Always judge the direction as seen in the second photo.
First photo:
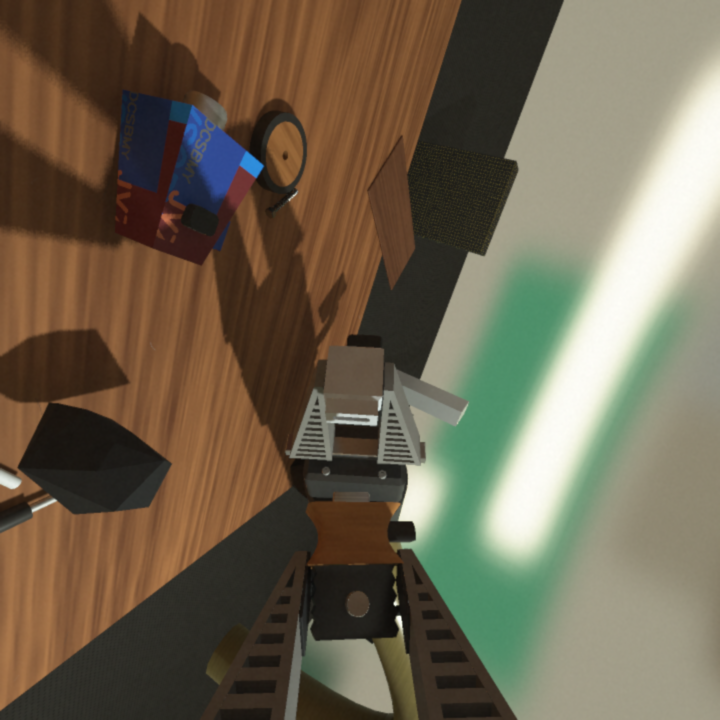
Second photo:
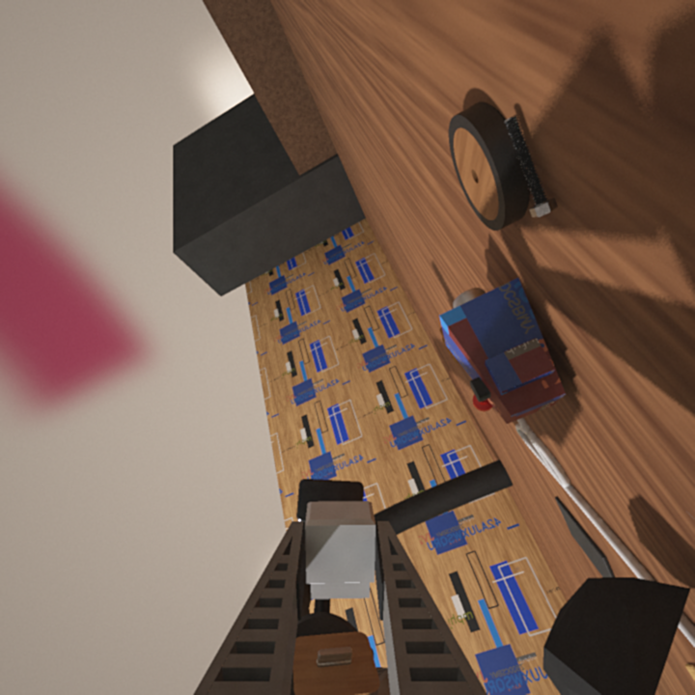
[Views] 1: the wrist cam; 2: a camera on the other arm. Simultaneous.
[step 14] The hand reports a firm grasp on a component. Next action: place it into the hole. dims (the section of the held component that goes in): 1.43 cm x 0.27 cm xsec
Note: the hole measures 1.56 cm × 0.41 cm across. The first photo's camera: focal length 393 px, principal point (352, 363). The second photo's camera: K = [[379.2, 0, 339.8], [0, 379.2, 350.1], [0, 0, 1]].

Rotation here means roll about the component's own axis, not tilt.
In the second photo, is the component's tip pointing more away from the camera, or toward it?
toward
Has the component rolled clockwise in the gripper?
no
